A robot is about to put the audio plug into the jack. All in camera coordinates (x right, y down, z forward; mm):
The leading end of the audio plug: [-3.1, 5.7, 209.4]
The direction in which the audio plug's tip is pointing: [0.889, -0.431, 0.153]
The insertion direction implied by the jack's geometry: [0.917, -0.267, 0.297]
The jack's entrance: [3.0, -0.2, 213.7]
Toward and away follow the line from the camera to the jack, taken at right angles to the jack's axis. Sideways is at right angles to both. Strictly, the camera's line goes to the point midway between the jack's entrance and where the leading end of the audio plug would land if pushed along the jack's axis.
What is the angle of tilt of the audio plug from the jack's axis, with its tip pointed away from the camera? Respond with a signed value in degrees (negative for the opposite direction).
-8.5
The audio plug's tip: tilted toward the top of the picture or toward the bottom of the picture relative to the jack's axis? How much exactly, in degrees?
Up, 9.4°
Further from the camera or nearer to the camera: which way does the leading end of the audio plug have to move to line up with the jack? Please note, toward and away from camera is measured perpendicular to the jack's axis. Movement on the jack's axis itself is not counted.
Further
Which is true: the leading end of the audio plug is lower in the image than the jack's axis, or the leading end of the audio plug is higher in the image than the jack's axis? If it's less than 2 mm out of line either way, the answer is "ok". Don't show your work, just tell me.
Lower
